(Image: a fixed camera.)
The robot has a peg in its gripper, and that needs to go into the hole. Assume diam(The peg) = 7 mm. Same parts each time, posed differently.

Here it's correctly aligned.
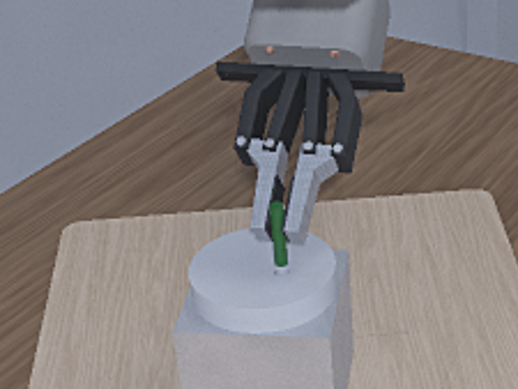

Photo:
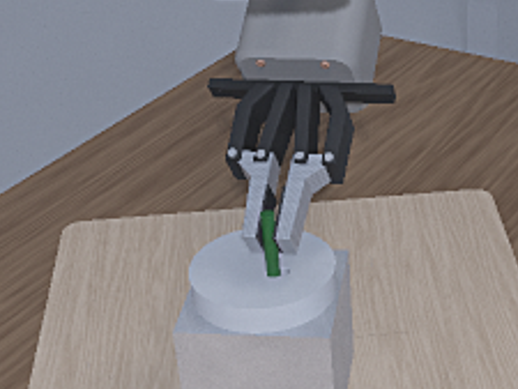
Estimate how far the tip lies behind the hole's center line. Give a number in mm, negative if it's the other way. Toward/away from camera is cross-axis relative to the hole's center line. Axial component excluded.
-6
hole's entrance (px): [282, 271]
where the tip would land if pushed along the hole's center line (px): [274, 279]

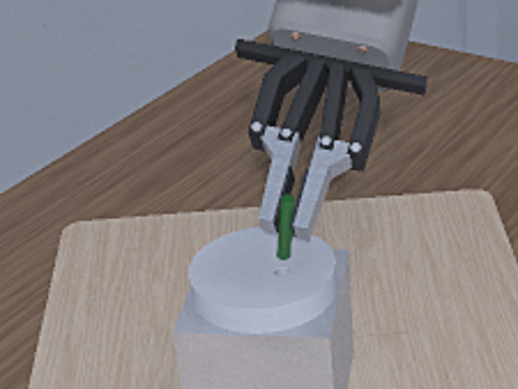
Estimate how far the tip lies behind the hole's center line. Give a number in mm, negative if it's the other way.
-7
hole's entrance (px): [282, 271]
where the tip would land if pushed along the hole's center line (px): [285, 279]

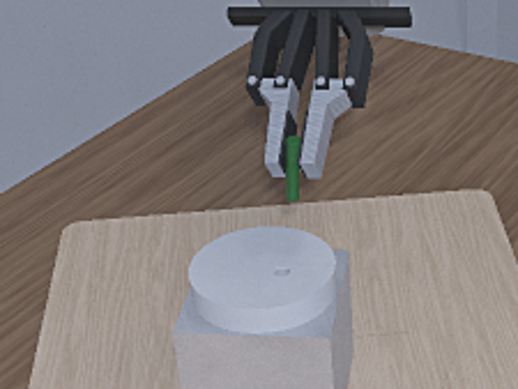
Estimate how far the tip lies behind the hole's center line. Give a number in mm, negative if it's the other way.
26
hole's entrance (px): [282, 271]
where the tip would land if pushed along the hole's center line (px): [296, 242]

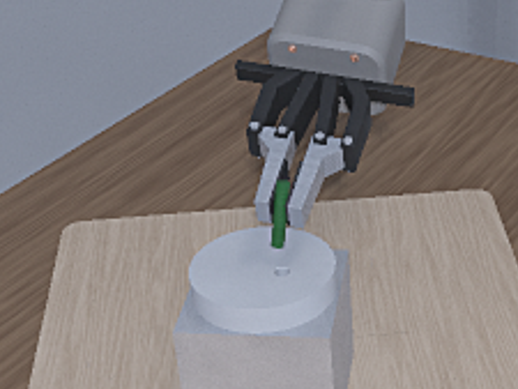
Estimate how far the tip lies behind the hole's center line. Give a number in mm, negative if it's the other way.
10
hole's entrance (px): [282, 271]
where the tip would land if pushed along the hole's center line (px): [278, 260]

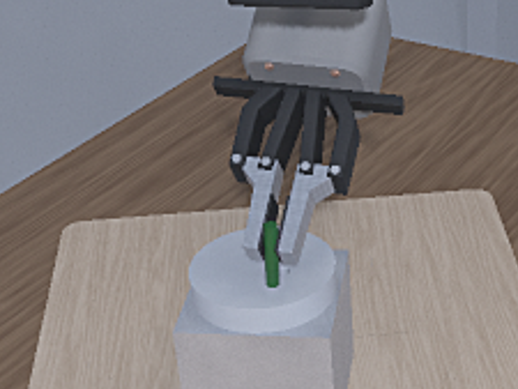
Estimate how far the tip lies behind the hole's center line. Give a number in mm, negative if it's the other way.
-15
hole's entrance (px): [282, 271]
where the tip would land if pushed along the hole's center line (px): [273, 288]

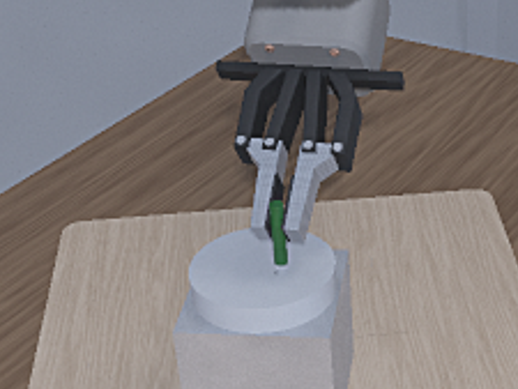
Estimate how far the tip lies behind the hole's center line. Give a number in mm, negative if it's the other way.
0
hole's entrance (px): [282, 271]
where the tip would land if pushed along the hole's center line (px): [282, 271]

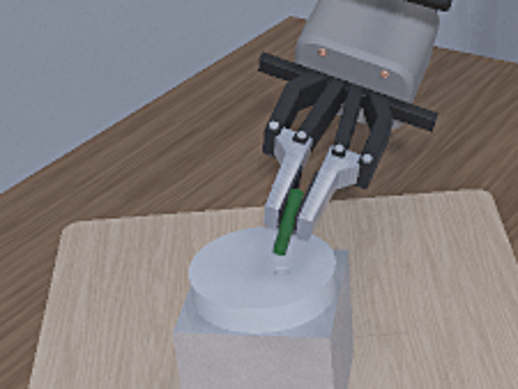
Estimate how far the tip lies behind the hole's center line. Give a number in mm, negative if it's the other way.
-2
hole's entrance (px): [282, 271]
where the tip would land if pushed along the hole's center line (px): [281, 273]
